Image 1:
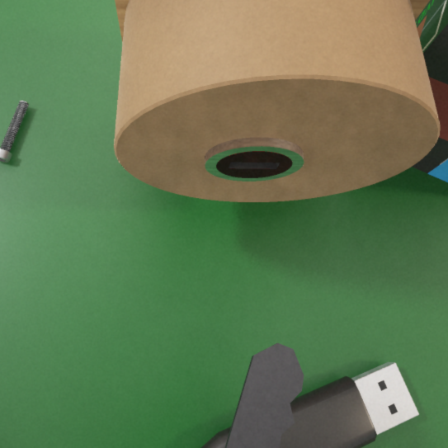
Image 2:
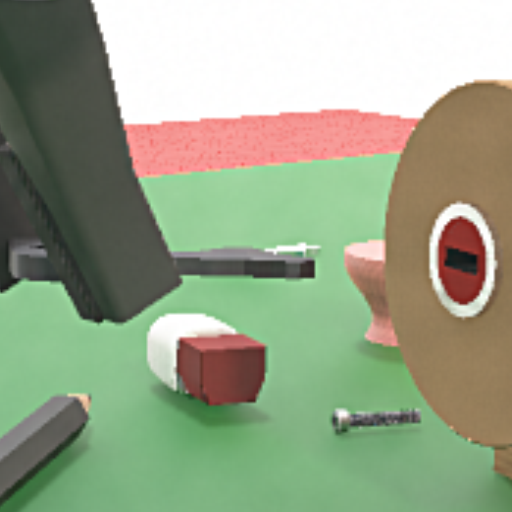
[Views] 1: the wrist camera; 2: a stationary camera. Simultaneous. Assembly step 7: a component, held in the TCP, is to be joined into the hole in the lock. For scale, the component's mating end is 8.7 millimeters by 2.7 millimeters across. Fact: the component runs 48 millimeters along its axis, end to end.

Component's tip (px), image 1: (284,346)
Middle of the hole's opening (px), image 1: (254,165)
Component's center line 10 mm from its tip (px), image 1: (265,414)
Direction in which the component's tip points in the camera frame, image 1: [0.34, -0.82, 0.45]
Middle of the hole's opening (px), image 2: (461,260)
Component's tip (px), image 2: (313,267)
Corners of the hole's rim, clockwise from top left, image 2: (445,245), (478,254), (477,275), (444,266)
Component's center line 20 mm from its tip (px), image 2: (189,263)
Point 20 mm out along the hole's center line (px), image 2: (363,269)
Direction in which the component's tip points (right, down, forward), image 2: [0.98, -0.01, 0.21]
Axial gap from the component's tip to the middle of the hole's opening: 32 mm
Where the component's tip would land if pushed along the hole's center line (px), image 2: (472,254)
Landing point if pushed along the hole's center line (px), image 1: (271,162)
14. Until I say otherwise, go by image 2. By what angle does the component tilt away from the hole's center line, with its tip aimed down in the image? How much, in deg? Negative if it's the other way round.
6
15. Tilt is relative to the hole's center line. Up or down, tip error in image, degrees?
Down 6°
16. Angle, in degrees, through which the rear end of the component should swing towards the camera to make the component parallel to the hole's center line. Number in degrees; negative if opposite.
20
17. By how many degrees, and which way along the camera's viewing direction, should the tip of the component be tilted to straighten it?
20° away from the camera
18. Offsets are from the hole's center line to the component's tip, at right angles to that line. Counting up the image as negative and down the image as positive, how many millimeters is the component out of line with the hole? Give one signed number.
-1 mm
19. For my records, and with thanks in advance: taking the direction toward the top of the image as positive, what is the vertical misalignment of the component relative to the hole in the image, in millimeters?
+1 mm
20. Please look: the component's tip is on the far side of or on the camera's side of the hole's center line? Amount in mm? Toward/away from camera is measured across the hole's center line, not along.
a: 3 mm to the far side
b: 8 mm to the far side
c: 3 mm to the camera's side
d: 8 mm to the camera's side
c
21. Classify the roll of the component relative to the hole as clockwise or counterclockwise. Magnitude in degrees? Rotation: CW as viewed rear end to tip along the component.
3° counterclockwise
